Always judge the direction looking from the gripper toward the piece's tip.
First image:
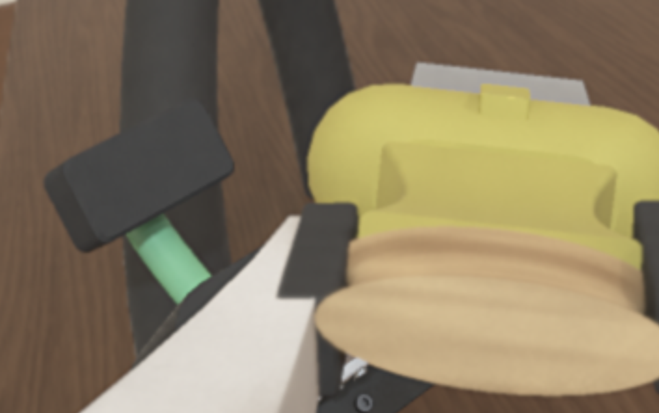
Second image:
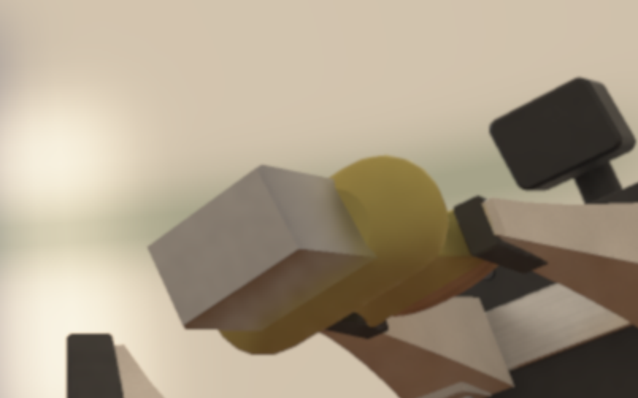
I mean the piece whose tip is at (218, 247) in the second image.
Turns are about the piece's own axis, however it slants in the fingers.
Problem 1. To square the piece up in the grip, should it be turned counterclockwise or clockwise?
Counterclockwise
